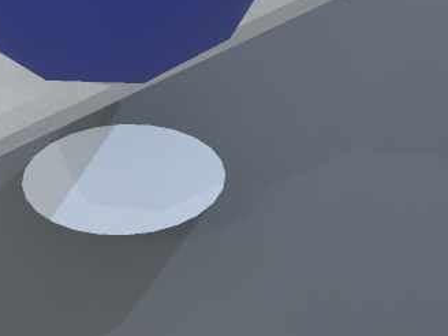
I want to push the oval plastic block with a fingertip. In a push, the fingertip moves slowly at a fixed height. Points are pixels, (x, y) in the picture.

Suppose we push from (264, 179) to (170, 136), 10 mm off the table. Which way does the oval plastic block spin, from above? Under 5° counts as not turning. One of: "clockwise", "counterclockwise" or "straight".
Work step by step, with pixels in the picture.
In the picture, it goes mostly left.
The center of mass is at (125, 181).
The push's line passes above the center of mass.
Pushing left, above the center of mass, turns it counterclockwise.
Answer: counterclockwise
